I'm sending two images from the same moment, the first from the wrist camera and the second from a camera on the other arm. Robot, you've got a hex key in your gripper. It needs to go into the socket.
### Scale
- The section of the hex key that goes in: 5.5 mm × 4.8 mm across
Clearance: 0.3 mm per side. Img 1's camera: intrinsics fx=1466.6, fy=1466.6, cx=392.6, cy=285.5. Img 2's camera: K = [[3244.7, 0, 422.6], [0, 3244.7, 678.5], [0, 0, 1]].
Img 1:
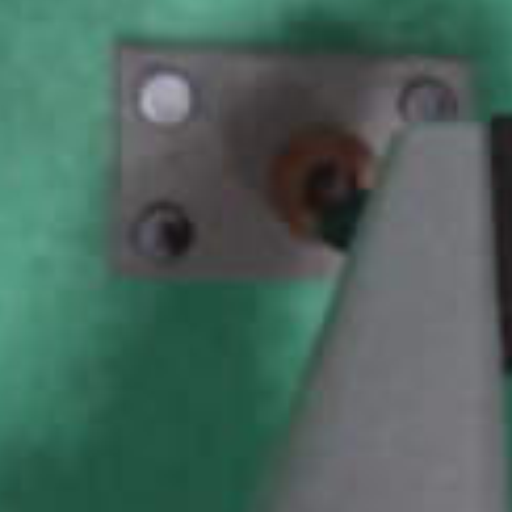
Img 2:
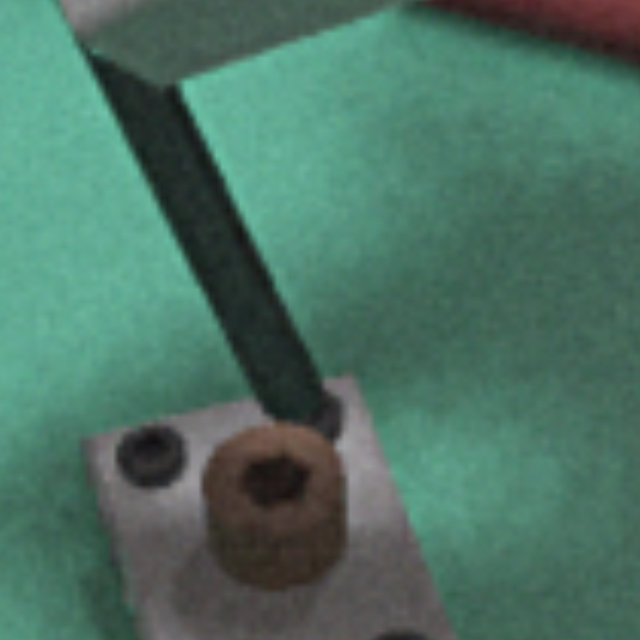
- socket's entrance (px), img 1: [331, 190]
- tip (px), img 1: [339, 226]
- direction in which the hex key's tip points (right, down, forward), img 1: [-0.37, 0.06, 0.93]
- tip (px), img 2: [295, 403]
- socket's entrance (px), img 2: [273, 478]
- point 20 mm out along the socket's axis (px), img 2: [260, 318]
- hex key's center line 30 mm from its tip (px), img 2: [158, 125]
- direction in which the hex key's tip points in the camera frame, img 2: [0.32, 0.65, 0.69]
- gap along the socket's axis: 9.1 mm
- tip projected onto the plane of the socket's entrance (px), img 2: [301, 474]
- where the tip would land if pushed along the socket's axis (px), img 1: [328, 212]

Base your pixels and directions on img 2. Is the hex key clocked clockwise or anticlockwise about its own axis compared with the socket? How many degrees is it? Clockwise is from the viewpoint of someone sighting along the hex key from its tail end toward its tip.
anticlockwise, 4°

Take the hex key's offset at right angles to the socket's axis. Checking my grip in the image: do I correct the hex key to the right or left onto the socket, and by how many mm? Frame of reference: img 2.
Left, 2.3 mm

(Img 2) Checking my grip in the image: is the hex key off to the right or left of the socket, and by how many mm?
Right, 2.3 mm

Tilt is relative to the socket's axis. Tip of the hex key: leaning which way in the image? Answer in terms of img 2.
Right

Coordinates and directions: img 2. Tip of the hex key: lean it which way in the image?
Left

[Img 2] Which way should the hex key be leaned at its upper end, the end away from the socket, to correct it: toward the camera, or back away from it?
Toward the camera

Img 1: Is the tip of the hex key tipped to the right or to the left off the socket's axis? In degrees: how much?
Hard to tell from this view: probably between 34° left and 1° left. A closer look or another angle would help.
